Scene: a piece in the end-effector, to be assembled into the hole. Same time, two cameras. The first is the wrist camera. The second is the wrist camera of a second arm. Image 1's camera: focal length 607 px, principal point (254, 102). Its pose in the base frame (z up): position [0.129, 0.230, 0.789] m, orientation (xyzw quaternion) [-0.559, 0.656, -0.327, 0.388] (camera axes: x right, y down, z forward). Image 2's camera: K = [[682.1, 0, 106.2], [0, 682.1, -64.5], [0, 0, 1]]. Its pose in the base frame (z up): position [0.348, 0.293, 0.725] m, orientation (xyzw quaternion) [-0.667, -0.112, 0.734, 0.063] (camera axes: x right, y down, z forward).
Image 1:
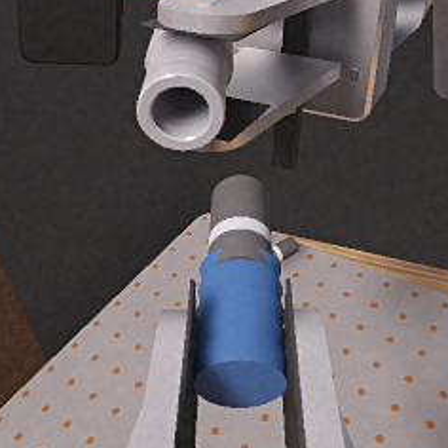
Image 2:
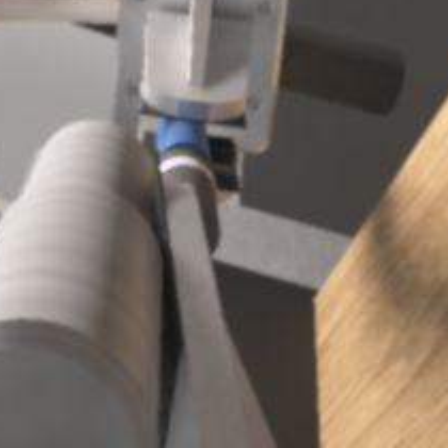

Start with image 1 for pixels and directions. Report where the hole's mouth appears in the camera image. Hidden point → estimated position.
(180, 114)
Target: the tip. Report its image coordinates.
(240, 197)
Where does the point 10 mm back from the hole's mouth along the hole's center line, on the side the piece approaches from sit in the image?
(176, 138)
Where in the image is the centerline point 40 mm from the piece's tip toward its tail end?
(240, 354)
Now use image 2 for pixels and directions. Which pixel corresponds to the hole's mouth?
(96, 175)
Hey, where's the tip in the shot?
(185, 234)
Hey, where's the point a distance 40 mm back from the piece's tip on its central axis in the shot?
(182, 140)
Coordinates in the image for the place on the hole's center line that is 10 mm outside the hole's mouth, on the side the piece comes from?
(102, 149)
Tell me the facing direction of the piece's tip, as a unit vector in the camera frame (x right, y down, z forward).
[-0.10, 0.11, -0.99]
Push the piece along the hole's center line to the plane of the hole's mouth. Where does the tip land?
(186, 263)
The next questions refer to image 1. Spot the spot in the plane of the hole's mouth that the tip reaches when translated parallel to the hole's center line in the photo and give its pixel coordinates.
(240, 174)
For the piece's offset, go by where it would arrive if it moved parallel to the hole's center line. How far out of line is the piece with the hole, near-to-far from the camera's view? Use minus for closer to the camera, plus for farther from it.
+14.4 mm
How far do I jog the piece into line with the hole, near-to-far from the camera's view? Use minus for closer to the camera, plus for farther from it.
-14.4 mm
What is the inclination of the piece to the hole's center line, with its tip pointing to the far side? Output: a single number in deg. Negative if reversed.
0
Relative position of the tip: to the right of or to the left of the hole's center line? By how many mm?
right, 14.1 mm
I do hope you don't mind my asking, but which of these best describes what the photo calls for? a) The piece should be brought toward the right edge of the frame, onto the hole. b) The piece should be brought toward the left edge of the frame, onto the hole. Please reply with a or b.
b
